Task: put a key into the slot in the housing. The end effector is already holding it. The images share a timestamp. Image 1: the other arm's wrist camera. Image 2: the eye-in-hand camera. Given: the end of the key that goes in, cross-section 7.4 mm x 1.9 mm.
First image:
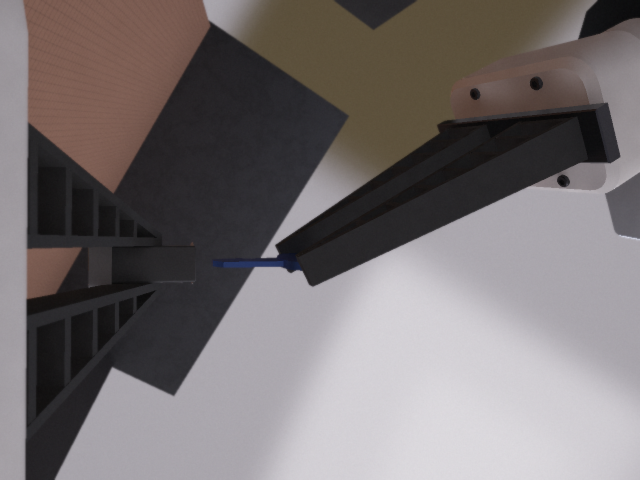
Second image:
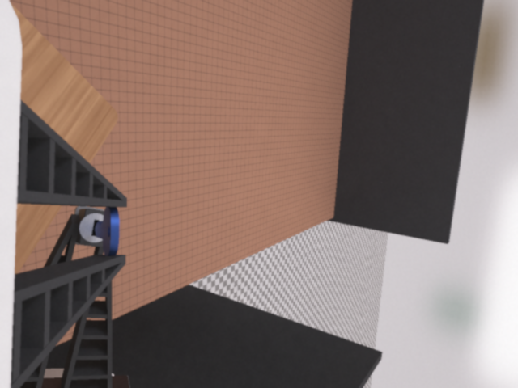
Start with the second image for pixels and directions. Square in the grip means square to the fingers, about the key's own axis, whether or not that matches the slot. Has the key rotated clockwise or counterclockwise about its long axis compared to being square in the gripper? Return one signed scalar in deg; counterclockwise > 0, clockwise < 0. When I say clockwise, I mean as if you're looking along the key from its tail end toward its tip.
0
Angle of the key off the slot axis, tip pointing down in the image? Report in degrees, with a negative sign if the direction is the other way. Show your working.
Tip at [97, 228]
30 mm back along its center line: [109, 231]
If it were straight, that would be at [109, 231]
The difference has a component of 0.0 px up in the image
At about 2.6 px/mm, that's 0.0 / 2.6 = 0.0 mm
Its tail end leans asin(0.0 / 30) = 0° that way
So: 0
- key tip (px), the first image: [212, 262]
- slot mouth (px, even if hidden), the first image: [191, 262]
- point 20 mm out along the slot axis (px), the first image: [252, 262]
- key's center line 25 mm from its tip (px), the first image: [284, 261]
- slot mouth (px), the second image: [95, 227]
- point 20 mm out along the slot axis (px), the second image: [102, 229]
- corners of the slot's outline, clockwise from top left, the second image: [94, 219], [99, 220], [96, 236], [91, 235]
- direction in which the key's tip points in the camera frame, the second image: [-0.49, 0.04, 0.87]
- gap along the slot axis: 6.5 mm
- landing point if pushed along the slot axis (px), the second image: [95, 227]
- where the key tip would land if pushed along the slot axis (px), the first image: [191, 263]
